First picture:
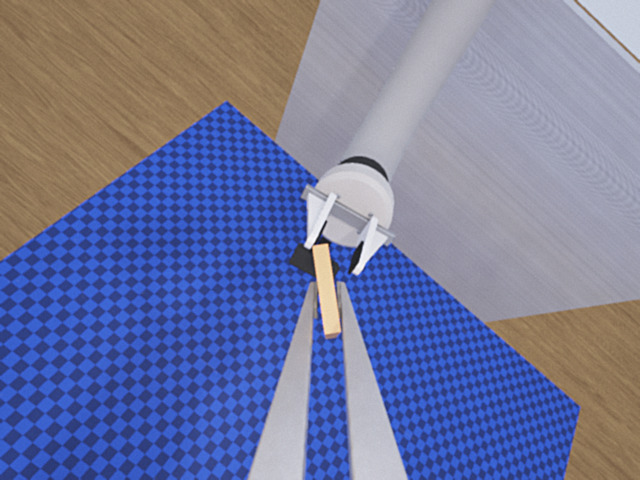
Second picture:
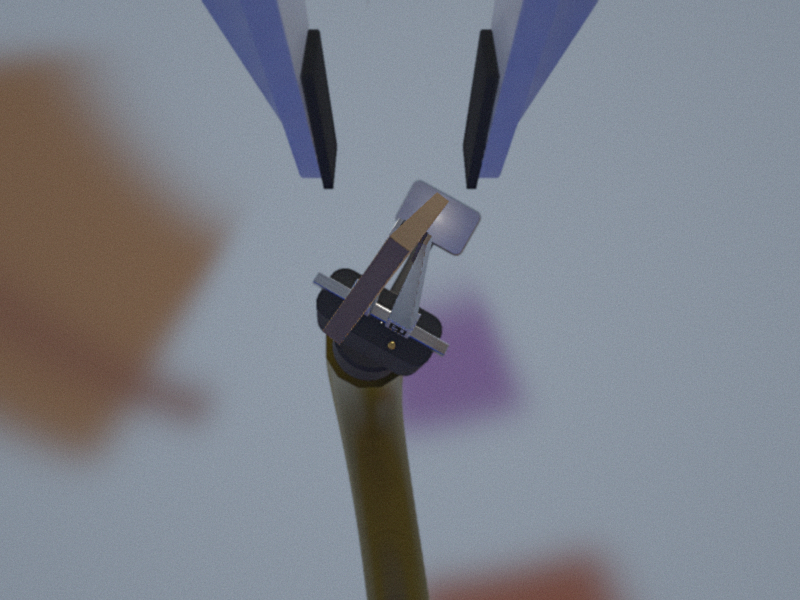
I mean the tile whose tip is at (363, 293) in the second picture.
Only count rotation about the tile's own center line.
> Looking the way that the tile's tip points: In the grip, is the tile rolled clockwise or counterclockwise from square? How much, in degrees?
Counterclockwise, 8 degrees

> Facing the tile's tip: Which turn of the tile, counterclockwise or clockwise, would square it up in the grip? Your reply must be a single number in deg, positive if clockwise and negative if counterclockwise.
-8

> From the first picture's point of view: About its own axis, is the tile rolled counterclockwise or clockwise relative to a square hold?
Counterclockwise

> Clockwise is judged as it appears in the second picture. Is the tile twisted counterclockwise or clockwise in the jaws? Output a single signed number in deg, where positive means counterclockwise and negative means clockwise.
-8
